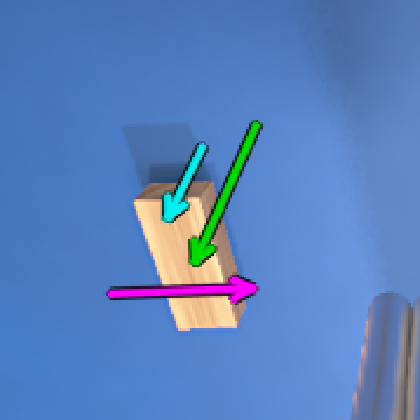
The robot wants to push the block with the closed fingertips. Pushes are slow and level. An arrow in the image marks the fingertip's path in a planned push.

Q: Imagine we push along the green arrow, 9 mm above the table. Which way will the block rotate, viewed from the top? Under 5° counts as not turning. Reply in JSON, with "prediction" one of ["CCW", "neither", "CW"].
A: {"prediction": "CCW"}
